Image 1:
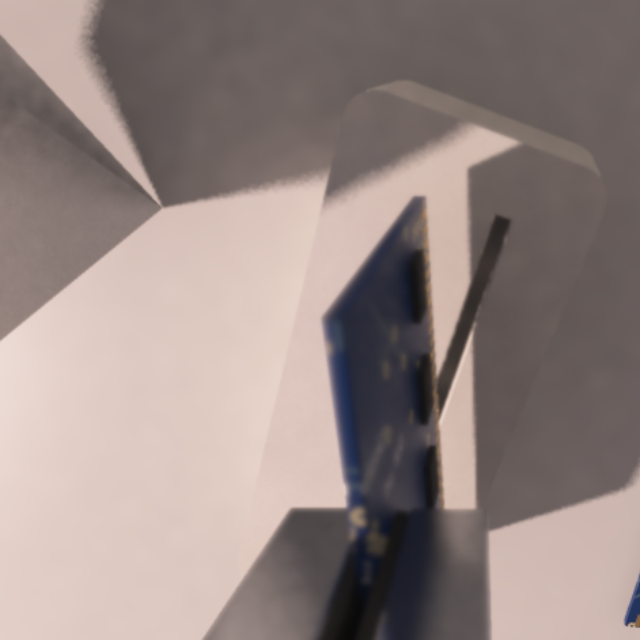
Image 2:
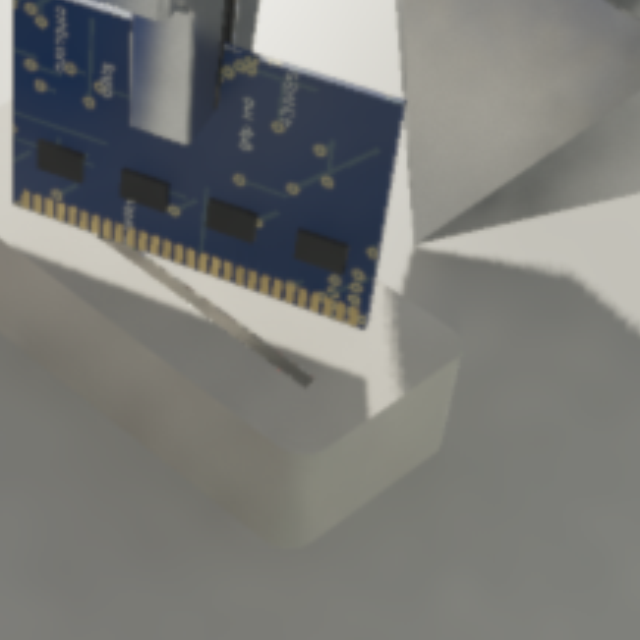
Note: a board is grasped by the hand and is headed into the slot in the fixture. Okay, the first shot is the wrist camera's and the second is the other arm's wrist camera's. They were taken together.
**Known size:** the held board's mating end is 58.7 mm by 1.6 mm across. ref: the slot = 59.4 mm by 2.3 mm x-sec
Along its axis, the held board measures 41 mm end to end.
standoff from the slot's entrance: 3.4 mm
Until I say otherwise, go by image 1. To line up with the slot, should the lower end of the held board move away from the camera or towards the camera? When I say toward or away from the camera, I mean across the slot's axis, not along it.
away
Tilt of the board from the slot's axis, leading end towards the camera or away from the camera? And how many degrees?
0°
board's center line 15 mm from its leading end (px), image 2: [190, 186]
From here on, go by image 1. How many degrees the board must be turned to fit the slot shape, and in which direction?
20° clockwise
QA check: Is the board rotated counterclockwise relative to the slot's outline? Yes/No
Yes
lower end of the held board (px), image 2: [184, 263]
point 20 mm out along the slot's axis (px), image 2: [174, 175]
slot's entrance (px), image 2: [166, 278]
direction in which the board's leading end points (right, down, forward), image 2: [0.01, 0.70, 0.72]
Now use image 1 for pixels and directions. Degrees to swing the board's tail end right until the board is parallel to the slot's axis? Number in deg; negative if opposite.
-1
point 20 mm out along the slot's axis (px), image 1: [420, 470]
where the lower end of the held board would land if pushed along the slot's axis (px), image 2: [182, 280]
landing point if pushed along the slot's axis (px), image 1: [435, 379]
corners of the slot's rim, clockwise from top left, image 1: [494, 216], [510, 222], [399, 535], [386, 531]
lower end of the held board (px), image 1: [432, 390]
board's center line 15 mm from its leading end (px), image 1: [415, 448]
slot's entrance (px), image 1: [441, 393]
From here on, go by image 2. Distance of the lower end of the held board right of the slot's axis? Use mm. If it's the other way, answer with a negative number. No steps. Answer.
2.5
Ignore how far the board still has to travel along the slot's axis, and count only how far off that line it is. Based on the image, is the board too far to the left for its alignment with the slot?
No
